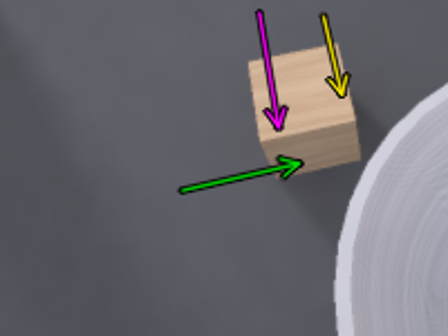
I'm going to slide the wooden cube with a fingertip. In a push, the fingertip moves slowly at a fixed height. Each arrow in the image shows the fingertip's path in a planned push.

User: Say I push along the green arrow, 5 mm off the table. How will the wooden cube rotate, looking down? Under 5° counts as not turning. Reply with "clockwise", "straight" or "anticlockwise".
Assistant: anticlockwise
